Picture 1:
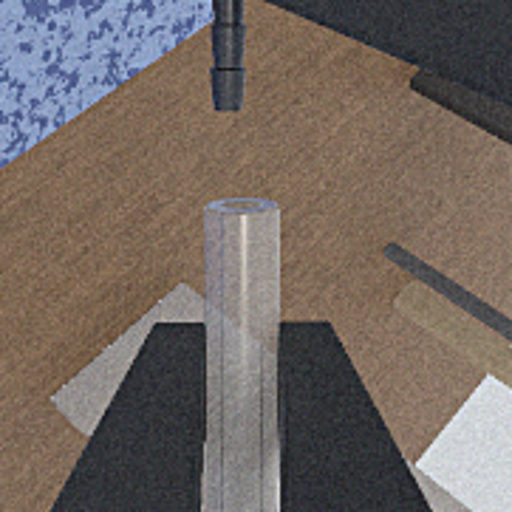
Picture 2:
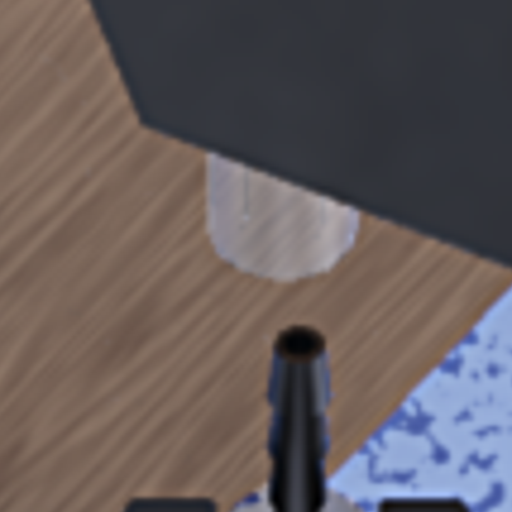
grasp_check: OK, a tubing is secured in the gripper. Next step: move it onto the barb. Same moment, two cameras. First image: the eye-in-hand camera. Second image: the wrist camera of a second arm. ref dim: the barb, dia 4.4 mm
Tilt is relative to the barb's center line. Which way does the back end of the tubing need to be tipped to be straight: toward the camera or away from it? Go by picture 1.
The back end needs to be tipped away from the camera.
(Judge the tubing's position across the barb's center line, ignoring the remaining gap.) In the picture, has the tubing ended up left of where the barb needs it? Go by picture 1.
No
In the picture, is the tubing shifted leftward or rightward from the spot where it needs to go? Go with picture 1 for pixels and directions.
It's shifted rightward.
